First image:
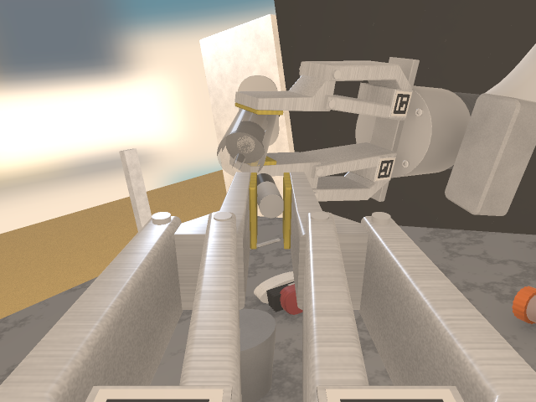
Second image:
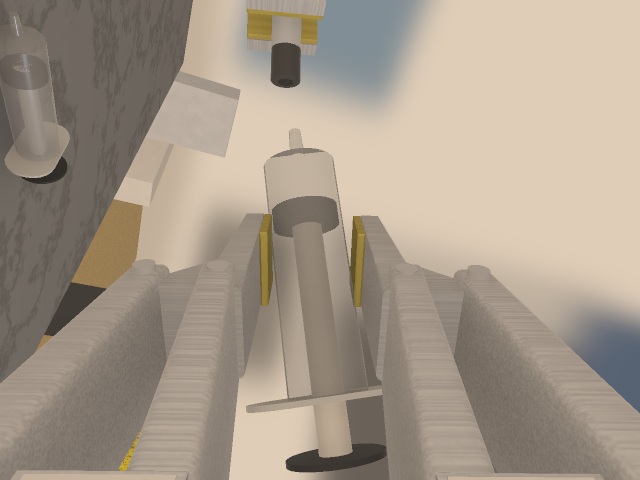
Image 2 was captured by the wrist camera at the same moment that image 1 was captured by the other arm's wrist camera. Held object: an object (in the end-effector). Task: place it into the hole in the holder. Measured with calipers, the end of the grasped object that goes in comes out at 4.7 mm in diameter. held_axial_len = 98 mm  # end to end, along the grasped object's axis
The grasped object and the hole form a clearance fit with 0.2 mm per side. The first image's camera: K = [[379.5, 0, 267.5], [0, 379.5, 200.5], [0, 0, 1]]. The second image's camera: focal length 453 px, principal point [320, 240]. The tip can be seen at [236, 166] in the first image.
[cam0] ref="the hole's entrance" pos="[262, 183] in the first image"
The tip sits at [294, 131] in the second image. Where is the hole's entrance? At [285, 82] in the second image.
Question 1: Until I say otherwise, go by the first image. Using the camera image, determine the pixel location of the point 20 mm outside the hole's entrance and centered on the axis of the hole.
[257, 168]

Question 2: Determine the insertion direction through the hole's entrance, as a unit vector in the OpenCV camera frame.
[0.14, 0.38, -0.91]

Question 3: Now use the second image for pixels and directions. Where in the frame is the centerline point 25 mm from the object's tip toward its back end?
[303, 202]

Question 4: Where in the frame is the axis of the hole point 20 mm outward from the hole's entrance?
[283, 146]

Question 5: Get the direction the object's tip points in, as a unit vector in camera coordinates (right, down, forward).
[-0.13, -0.95, 0.28]

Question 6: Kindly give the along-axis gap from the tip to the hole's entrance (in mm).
11.9

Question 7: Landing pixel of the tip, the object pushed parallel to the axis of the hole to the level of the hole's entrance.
[295, 95]

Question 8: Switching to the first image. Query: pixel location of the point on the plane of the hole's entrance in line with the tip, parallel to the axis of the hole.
[238, 175]

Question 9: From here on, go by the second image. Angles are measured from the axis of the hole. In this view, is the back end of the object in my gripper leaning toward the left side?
No

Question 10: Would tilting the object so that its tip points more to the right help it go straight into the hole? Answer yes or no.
yes

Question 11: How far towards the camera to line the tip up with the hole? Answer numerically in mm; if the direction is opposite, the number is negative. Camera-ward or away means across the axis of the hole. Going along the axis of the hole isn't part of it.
10.1

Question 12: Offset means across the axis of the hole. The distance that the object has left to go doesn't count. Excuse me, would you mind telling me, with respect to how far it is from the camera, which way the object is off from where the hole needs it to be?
Too far from the camera

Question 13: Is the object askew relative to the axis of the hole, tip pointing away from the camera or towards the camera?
away

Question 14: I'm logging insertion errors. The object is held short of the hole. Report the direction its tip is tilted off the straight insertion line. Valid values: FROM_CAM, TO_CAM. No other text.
FROM_CAM

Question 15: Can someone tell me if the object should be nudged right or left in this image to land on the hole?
It should be nudged left.

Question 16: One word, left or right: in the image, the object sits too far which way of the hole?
right

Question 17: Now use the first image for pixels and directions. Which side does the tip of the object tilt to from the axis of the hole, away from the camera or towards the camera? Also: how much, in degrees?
3 degrees away

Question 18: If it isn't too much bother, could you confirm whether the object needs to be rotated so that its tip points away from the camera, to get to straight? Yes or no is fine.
No

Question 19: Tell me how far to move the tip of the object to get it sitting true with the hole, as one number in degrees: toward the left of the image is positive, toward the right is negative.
-15°
